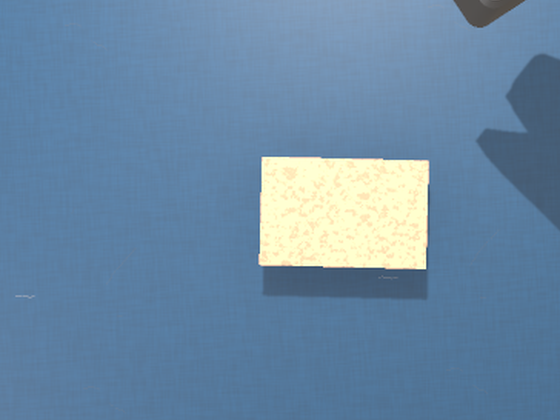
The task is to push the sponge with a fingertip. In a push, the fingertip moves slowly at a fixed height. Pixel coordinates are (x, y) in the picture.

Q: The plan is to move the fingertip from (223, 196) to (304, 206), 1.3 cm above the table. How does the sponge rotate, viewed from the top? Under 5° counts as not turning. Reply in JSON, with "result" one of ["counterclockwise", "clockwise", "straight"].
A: {"result": "straight"}
